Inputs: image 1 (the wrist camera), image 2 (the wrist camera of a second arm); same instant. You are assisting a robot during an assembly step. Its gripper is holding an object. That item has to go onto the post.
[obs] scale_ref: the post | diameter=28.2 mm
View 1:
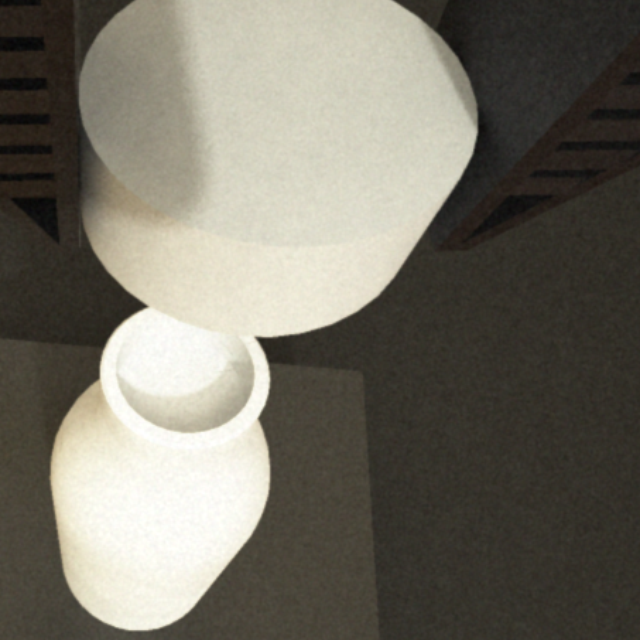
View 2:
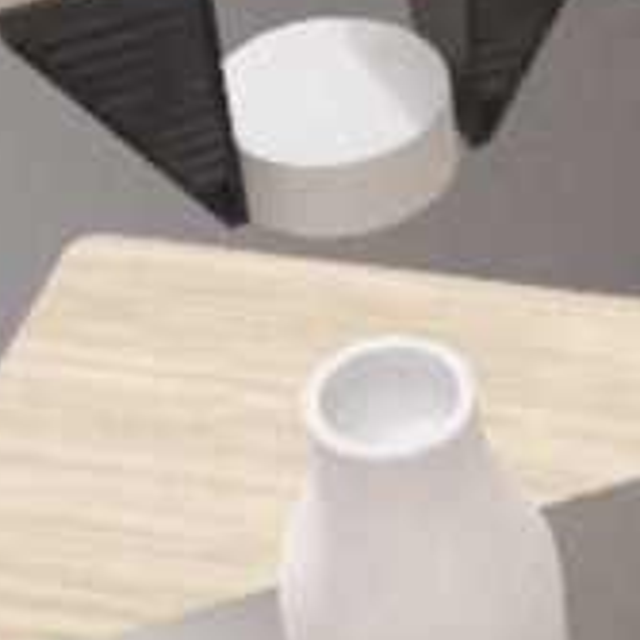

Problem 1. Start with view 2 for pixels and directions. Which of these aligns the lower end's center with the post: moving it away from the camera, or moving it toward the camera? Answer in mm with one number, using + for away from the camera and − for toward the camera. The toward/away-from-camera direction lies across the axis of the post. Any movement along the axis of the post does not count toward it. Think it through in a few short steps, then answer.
View 2: lower end at (341,162), post at (389,395)
View 1: lower end at (243,199), post at (184,370)
Let g be the gap along the axis, d the offset away from view 2's camera, and s the offset to the right in view 2
s ≈ -1.3 mm
In view 2 it looks 34.4 mm out along the axis: 0.73 g + 0.69 d = 34.4
In view 1 it looks 18.5 mm out along the axis: 0.51 g - 0.86 d = 18.5
Solving: g = 43.2 mm, d = 4.1 mm
Answer: -4.1
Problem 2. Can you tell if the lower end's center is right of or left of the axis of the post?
left
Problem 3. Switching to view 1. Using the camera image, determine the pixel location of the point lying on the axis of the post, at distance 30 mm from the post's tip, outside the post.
(216,250)
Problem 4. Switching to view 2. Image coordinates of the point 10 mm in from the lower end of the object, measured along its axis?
(331,105)
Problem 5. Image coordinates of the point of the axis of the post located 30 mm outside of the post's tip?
(364,250)
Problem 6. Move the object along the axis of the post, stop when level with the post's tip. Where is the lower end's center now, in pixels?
(378,378)
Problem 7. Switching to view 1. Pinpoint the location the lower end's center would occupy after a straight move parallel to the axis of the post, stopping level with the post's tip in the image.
(186,393)
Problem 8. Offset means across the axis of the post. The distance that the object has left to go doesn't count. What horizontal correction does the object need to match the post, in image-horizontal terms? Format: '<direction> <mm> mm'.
left 1.3 mm
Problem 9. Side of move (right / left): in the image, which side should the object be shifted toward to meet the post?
Left
